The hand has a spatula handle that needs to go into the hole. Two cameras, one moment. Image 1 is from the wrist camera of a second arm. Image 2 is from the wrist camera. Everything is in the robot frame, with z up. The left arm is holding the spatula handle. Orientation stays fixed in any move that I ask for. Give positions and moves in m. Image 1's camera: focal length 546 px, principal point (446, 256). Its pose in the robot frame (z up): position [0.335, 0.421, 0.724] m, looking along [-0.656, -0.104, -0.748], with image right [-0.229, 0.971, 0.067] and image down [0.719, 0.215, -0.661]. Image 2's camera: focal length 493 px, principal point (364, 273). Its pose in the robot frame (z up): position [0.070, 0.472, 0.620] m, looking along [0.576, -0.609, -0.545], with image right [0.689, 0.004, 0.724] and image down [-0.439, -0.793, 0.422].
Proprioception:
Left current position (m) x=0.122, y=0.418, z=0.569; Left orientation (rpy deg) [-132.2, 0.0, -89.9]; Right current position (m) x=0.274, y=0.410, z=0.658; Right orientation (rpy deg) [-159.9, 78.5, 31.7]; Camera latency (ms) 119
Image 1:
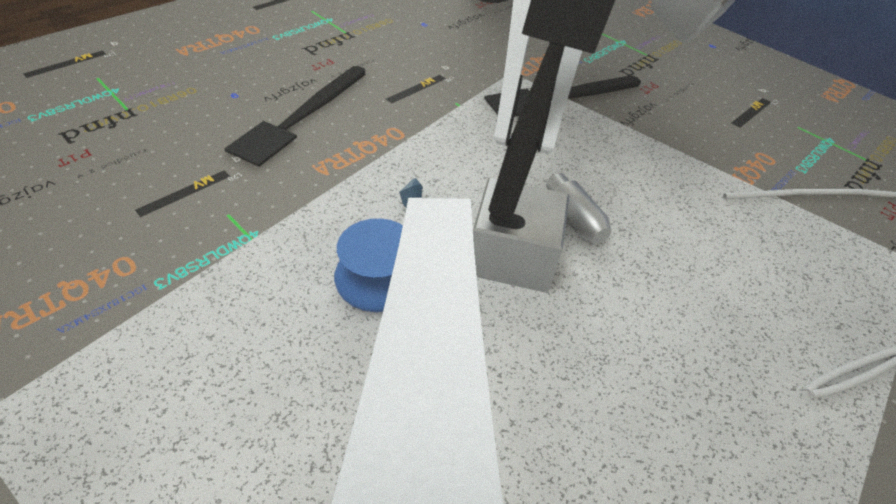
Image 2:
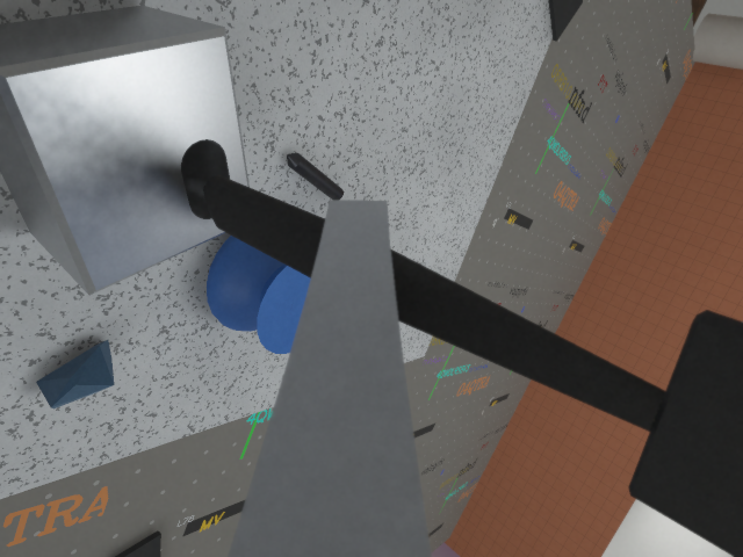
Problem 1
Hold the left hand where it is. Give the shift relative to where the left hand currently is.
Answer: x=0.000, y=0.000, z=0.000
